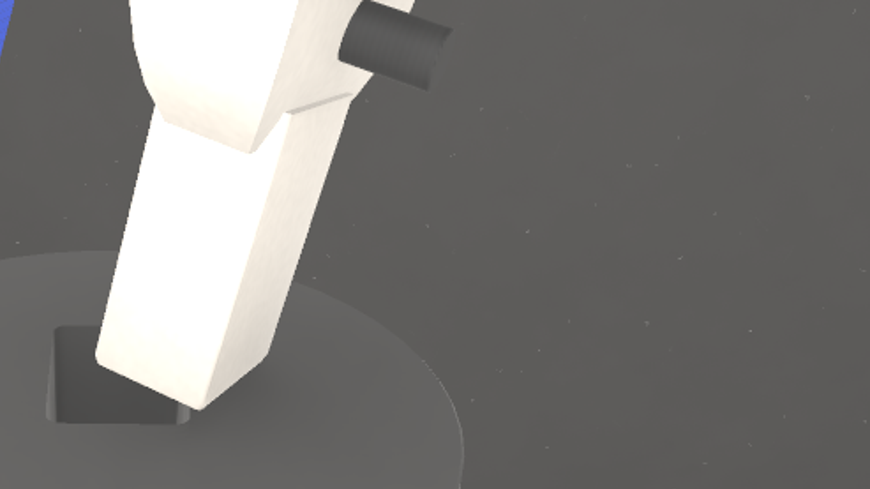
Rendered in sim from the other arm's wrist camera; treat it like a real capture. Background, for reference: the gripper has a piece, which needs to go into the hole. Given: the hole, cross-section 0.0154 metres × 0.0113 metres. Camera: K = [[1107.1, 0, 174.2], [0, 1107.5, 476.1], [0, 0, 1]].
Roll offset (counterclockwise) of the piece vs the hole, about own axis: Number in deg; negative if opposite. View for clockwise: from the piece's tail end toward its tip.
-29

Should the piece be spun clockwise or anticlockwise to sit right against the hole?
anticlockwise

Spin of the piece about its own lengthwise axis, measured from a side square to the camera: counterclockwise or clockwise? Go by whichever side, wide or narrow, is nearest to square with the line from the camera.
Clockwise

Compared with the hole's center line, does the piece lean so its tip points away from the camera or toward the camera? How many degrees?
Toward, 5°

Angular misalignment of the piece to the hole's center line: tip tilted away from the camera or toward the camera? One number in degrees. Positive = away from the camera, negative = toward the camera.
-5

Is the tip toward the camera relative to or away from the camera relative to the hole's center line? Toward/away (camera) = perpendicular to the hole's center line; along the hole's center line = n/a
Toward

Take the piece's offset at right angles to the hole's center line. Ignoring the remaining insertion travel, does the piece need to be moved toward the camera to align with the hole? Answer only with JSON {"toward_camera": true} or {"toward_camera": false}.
{"toward_camera": false}

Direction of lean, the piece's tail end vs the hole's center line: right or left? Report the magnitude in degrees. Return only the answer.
Right, 12°

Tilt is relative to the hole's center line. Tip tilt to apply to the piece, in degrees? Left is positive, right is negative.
-12°
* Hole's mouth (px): [117, 371]
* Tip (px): [183, 361]
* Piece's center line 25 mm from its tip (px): [274, 44]
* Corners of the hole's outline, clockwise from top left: [53, 325], [181, 327], [190, 424], [44, 422]
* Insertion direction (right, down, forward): [-0.04, 0.80, 0.60]
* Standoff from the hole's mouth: 2 mm
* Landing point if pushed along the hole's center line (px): [181, 385]
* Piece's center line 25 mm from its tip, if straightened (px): [200, 40]
